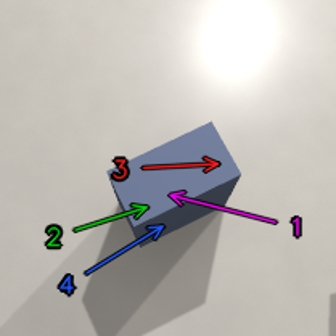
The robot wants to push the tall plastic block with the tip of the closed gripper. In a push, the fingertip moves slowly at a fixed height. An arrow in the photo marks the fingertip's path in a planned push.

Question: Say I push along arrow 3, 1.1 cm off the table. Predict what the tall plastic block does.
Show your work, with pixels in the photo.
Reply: The push goes from (142, 167) to (217, 163).
In the photo, it goes mostly right.
The center of mass is at (172, 190). Projected to the push's height, it's at (171, 200).
The push's line passes above the center of mass.
Pushing right, above the center of mass, turns it clockwise.
Answer: It slides, and turns clockwise by about 20° (seen from above).
